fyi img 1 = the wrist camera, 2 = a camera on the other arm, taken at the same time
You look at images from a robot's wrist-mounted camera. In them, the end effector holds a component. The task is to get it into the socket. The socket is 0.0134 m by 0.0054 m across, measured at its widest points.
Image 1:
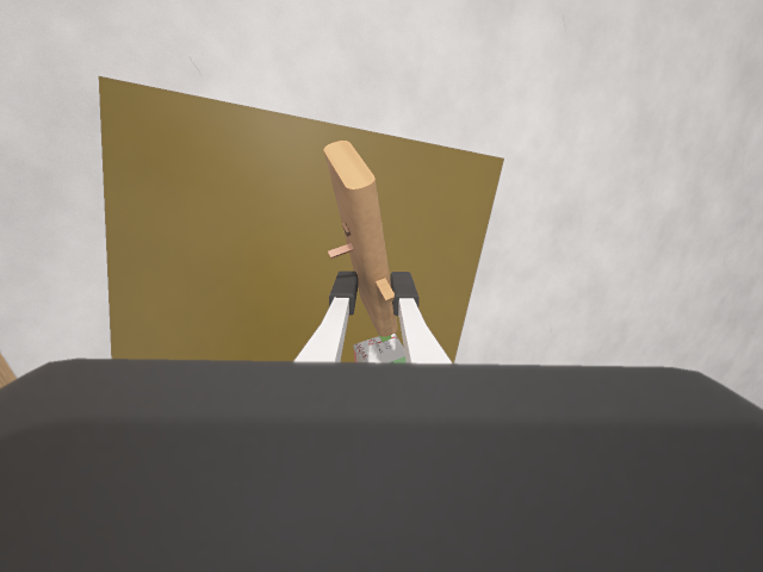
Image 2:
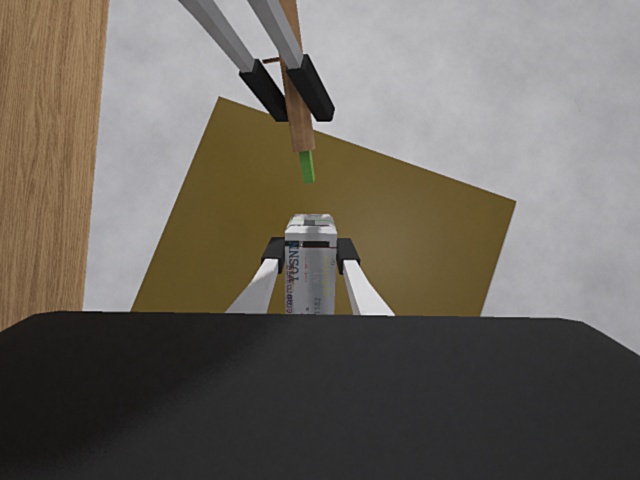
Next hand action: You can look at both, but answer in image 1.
Tilt the component's tail end 6.9° right and 5.9° away from the camera, pivoting on its tip. Turn it 3.5° counterclockwise, as seen from its tail end. Shift the component 6.1 mm right and 11.2 mm towards the camera. Then slide it straight in.
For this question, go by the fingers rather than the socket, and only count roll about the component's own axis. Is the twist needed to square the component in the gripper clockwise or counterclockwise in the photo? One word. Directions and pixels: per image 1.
clockwise
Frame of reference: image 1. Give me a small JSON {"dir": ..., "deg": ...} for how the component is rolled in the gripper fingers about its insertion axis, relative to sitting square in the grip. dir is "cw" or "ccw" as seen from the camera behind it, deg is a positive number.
{"dir": "ccw", "deg": 21.6}
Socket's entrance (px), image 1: (393, 373)
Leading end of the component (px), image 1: (382, 330)
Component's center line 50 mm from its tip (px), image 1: (366, 254)
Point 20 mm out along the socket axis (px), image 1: (395, 347)
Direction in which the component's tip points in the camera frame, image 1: [0.13, 0.64, 0.76]
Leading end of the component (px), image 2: (309, 181)
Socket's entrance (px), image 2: (309, 222)
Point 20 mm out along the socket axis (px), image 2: (309, 179)
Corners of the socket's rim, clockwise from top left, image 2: (304, 219), (315, 219), (315, 225), (303, 224)
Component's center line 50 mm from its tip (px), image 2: (293, 70)
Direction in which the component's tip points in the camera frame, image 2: [0.14, 0.95, 0.30]
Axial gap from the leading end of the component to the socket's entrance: 17.9 mm
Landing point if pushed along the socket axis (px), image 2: (308, 217)
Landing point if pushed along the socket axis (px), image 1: (381, 354)
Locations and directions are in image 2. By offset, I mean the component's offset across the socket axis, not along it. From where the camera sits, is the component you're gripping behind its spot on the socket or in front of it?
Behind
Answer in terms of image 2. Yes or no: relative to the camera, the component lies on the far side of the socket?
Yes
